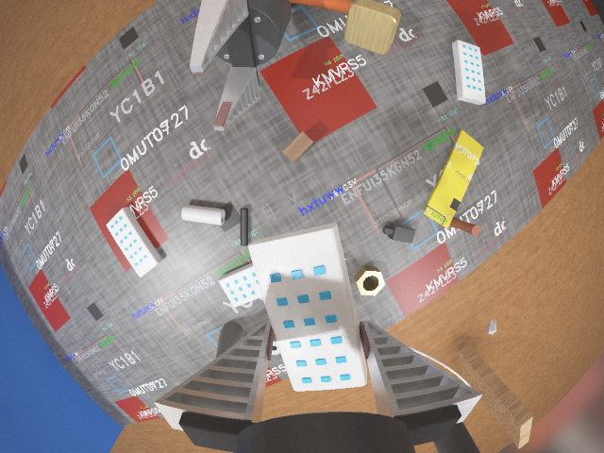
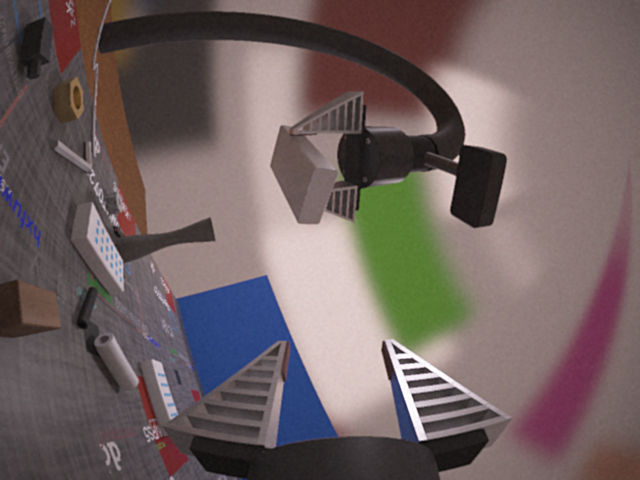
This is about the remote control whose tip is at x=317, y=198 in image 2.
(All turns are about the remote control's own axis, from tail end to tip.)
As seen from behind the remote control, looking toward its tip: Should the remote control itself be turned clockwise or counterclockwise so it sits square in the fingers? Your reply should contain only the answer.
Clockwise

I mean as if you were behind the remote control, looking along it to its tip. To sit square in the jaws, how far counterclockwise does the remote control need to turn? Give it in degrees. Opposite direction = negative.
-11
